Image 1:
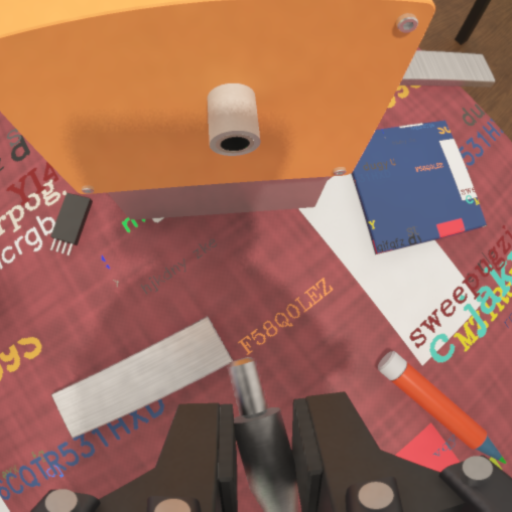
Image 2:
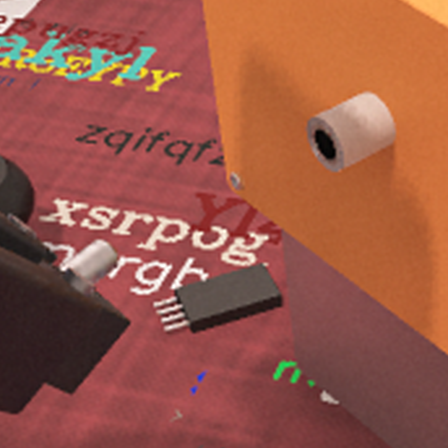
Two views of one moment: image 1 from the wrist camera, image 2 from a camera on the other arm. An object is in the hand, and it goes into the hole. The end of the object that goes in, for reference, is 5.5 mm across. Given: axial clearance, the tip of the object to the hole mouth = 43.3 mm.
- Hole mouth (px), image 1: [234, 143]
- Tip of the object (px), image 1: [240, 359]
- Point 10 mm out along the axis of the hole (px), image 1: [238, 187]
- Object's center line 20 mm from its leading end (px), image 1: [267, 458]
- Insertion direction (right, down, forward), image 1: [-0.05, -0.94, 0.34]
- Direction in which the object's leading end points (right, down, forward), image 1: [-0.25, -0.91, 0.32]
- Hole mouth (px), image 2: [325, 144]
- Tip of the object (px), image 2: [110, 251]
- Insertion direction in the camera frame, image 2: [0.69, -0.45, 0.57]
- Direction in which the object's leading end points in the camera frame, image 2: [0.53, -0.55, 0.64]
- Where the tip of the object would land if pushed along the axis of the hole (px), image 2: [319, 147]
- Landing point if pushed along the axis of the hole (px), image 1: [226, 147]
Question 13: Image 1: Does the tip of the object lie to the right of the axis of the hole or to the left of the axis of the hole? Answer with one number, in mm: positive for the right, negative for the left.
-1.8
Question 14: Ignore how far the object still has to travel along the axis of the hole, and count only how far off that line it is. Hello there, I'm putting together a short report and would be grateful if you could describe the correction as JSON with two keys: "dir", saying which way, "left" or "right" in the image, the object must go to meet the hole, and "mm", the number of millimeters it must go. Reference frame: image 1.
{"dir": "right", "mm": 1.8}
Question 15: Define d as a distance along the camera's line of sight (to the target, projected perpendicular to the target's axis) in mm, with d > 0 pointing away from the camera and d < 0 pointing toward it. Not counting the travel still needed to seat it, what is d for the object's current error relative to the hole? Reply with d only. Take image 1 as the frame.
1.5
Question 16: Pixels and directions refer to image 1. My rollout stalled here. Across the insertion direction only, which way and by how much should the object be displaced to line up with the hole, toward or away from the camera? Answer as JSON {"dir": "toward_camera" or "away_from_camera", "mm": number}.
{"dir": "toward_camera", "mm": 1.5}
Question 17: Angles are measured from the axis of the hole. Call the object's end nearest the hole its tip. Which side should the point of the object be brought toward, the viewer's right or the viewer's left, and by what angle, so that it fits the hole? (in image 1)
The viewer's right, 11.3°
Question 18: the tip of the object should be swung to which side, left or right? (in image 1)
right
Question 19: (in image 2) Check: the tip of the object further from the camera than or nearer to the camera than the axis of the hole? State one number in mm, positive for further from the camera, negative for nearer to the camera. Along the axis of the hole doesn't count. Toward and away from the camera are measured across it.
2.3
